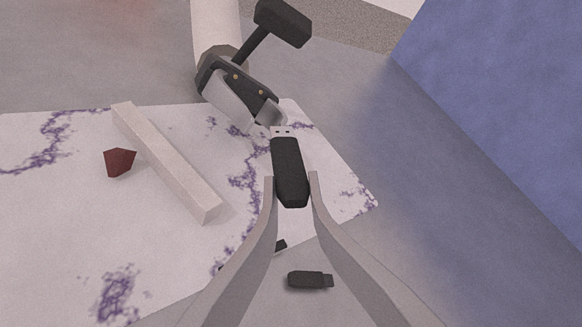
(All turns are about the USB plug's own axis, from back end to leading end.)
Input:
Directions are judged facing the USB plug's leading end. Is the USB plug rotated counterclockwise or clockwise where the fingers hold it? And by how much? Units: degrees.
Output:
Counterclockwise, 12 degrees
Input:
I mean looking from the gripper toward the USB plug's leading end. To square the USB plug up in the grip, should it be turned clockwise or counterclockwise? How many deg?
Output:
Counterclockwise, 12 degrees
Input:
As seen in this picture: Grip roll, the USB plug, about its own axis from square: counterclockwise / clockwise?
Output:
Clockwise
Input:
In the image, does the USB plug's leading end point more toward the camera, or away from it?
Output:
Away
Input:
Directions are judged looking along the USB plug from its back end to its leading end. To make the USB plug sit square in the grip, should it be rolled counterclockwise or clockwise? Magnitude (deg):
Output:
Counterclockwise, 12 degrees
